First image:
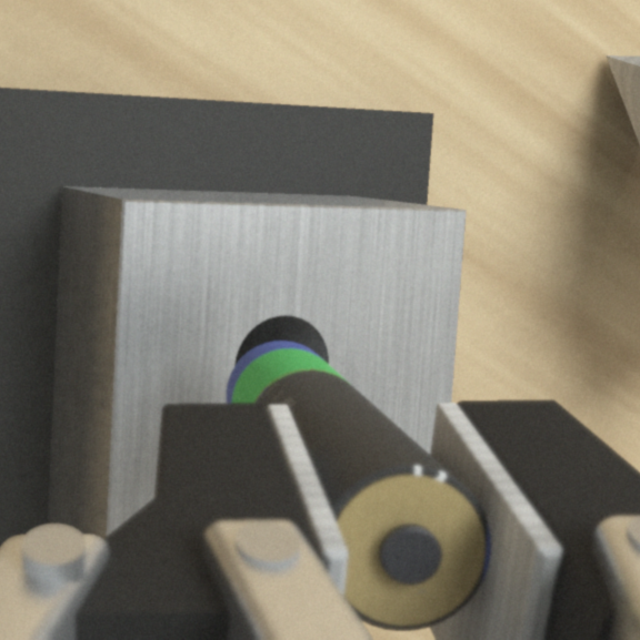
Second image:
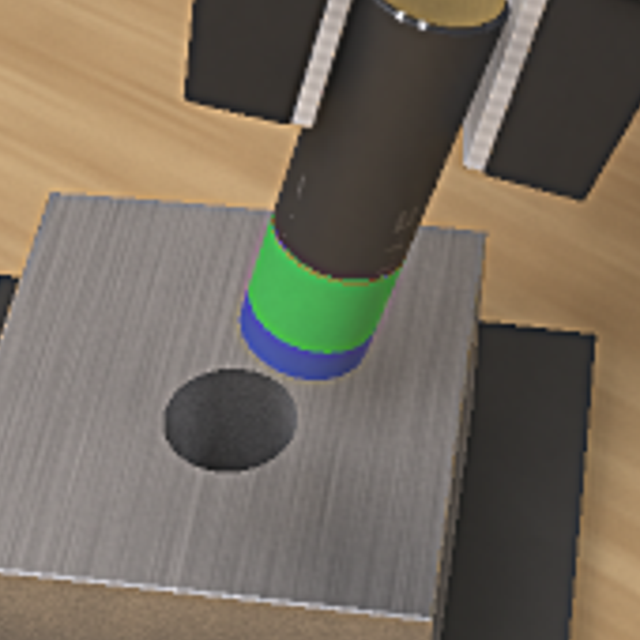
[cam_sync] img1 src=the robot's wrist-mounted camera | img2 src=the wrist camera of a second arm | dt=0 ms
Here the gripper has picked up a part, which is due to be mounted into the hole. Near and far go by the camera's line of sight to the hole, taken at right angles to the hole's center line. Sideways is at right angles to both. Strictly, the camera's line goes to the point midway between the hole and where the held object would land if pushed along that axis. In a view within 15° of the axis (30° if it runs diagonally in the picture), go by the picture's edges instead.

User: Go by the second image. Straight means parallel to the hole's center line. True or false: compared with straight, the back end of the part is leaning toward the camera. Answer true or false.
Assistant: true

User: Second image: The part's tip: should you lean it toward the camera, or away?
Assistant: toward

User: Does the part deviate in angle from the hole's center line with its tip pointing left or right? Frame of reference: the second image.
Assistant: Left

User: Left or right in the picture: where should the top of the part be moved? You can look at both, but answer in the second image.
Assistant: Left

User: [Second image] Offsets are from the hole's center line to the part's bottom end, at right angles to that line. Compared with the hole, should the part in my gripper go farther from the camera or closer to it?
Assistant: It should go farther from the camera.

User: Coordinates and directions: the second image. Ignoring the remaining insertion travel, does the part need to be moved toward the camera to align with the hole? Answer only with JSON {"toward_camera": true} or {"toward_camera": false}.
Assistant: {"toward_camera": false}

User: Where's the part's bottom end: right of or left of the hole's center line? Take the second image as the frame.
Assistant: Right

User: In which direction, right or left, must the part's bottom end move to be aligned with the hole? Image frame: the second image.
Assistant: Left
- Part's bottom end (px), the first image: (279, 393)
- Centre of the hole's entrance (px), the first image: (282, 366)
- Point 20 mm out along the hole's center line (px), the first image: (351, 400)
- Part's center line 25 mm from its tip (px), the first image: (328, 454)
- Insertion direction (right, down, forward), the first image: [-0.27, -0.09, 0.96]
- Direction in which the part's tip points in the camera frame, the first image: [-0.02, -0.09, 1.00]
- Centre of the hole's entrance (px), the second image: (230, 419)
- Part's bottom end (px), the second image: (303, 330)
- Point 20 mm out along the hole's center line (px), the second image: (221, 301)
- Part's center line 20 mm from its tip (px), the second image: (350, 204)
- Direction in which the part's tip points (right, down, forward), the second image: [-0.28, 0.46, 0.84]
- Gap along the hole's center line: 17.0 mm
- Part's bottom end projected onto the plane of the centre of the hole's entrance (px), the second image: (306, 429)
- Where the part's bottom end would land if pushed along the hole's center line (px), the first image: (227, 364)

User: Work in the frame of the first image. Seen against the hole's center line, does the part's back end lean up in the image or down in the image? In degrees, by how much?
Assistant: 7° down

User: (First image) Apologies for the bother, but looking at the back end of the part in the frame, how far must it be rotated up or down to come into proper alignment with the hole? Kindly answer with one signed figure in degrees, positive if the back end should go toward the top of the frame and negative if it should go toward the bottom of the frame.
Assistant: +7°
